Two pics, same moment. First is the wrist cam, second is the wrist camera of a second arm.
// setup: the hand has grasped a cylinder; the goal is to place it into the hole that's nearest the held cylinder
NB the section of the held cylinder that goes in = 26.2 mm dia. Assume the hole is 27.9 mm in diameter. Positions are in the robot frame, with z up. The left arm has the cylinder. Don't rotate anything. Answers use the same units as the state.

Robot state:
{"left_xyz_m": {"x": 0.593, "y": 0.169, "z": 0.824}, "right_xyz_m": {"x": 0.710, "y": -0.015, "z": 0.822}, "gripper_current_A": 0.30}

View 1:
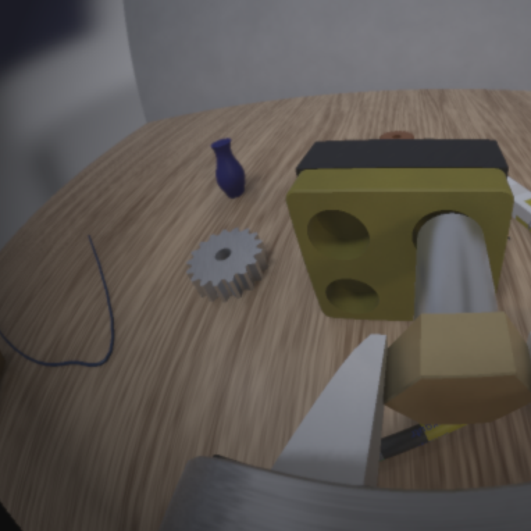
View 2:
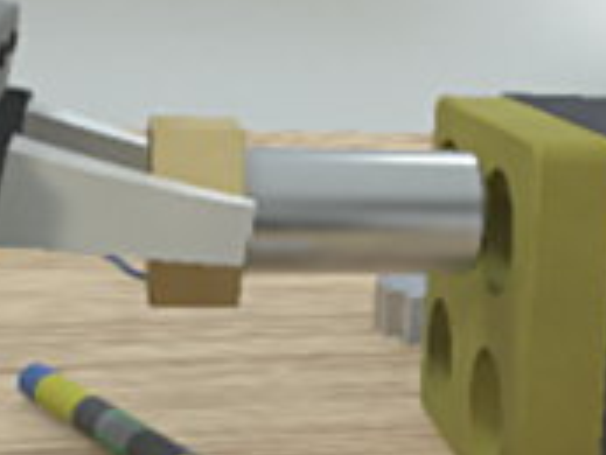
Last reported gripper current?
0.30 A
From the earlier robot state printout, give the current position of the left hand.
{"x": 0.593, "y": 0.169, "z": 0.824}
